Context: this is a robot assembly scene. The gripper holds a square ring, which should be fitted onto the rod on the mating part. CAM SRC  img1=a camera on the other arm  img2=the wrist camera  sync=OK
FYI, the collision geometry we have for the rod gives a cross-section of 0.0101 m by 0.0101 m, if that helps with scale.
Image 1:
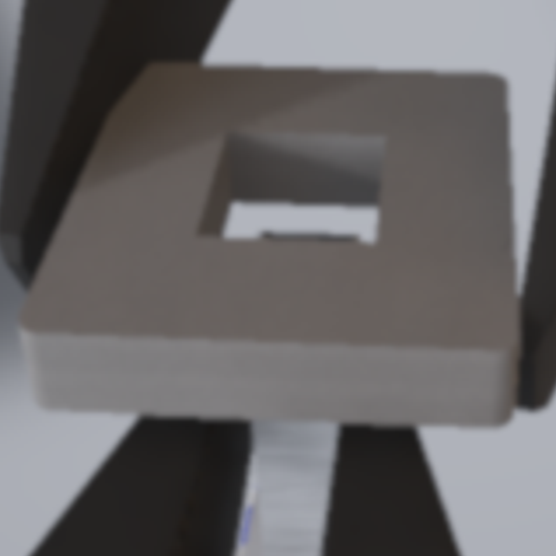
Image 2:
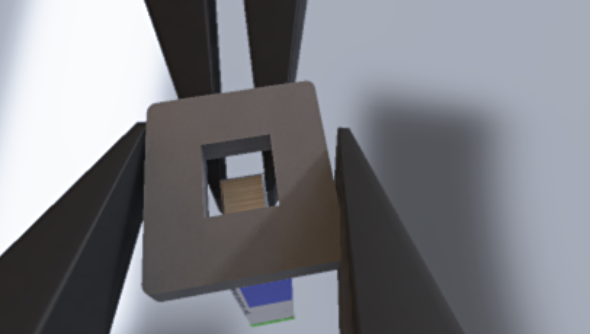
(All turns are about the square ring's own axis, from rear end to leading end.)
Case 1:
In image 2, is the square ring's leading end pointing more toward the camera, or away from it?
away

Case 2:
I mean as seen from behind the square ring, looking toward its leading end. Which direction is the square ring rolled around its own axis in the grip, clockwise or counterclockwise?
counterclockwise

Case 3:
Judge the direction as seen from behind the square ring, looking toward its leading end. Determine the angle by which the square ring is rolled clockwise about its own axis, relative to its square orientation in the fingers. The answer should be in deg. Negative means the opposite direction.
-11
